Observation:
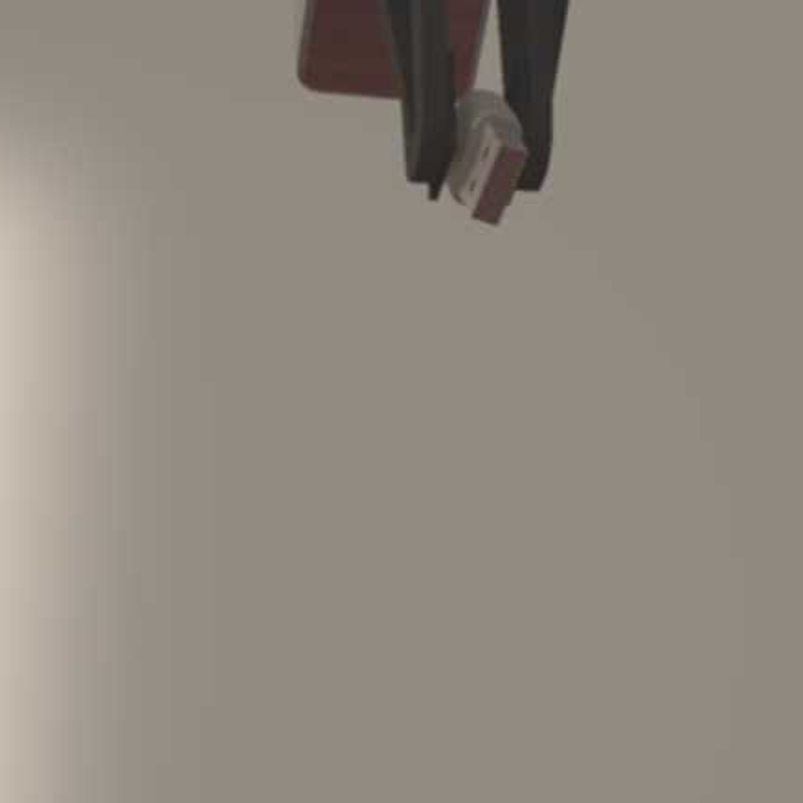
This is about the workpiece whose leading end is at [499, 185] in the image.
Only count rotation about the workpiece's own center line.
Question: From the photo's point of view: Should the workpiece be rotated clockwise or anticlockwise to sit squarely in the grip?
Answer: Anticlockwise
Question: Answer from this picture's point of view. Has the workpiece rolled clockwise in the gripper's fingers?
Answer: Yes
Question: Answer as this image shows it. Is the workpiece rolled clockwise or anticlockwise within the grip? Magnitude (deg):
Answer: Clockwise, 14°
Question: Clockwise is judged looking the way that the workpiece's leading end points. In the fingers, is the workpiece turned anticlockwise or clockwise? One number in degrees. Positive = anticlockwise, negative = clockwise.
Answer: 14
